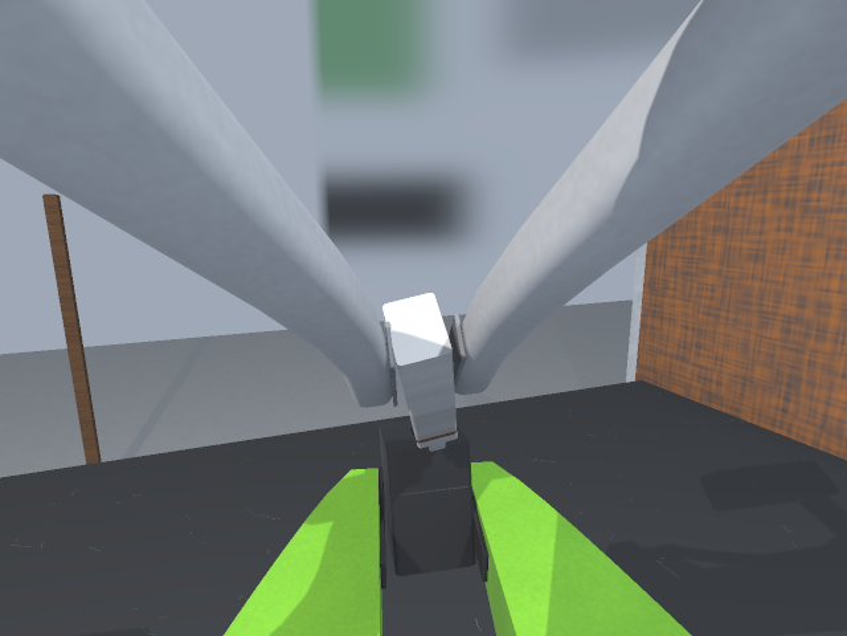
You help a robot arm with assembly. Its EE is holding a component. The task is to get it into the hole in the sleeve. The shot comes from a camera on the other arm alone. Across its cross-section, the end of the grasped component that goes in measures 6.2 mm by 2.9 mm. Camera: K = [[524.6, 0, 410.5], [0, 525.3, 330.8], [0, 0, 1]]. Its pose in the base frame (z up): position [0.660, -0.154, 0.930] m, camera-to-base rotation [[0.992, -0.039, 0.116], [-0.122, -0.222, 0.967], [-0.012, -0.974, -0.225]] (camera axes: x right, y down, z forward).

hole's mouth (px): x=421, y=432
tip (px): x=433, y=433
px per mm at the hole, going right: 5.0
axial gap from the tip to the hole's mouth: 3.4 mm
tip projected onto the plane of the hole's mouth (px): x=434, y=452
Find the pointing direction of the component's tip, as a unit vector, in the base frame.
[0.17, 0.70, -0.70]
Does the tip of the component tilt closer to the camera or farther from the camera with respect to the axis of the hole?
farther
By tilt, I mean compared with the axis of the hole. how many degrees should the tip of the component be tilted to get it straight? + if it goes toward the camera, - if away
+52°
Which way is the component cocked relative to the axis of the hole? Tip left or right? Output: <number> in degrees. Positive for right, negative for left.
3
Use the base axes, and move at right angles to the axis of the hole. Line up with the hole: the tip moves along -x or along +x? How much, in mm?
-x, 0.7 mm
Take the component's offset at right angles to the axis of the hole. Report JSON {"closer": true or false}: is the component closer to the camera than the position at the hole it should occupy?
{"closer": true}
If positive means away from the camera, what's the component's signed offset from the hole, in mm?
-12.0 mm
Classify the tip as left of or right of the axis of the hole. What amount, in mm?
right, 2.3 mm
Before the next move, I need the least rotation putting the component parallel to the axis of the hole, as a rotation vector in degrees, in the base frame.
[-51, 10, -3]
